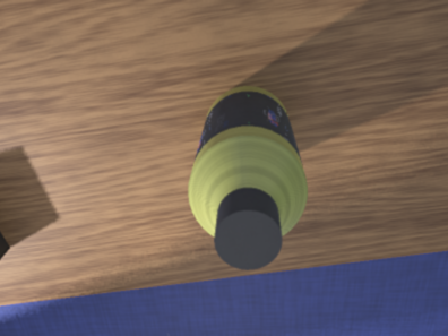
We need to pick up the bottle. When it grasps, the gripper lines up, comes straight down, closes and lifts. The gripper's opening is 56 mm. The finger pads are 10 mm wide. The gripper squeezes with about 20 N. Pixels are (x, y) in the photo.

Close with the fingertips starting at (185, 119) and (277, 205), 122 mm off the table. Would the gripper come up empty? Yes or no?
Yes
